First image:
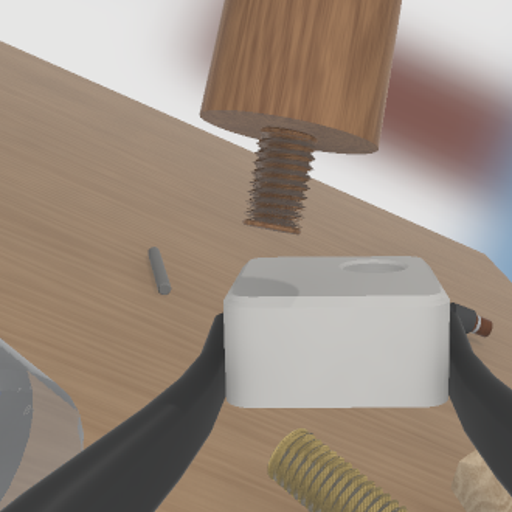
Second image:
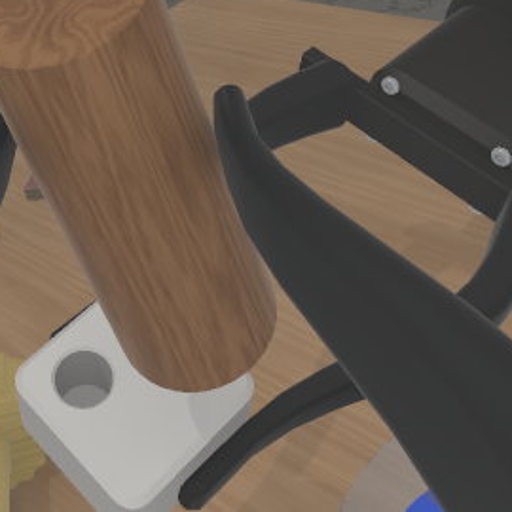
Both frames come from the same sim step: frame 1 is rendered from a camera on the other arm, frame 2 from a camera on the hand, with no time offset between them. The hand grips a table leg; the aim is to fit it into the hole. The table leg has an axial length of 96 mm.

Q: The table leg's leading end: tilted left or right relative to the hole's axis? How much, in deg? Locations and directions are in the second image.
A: Right, 16°
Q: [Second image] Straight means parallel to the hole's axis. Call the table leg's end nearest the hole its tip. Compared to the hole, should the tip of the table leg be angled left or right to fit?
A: Left.
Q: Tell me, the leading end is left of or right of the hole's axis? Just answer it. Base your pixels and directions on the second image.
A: Right
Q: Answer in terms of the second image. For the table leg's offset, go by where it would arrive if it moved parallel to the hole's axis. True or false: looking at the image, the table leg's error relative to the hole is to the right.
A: True
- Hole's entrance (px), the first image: (373, 265)
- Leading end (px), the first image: (271, 229)
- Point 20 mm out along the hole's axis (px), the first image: (373, 157)
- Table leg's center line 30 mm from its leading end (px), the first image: (305, 47)
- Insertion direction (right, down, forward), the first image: [0.01, 0.99, 0.15]
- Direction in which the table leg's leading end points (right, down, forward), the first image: [-0.18, 0.98, -0.04]
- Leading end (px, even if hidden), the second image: (214, 353)
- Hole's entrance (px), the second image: (83, 376)
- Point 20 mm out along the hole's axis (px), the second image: (80, 326)
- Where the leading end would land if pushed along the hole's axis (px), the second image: (211, 377)
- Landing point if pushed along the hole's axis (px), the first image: (272, 288)
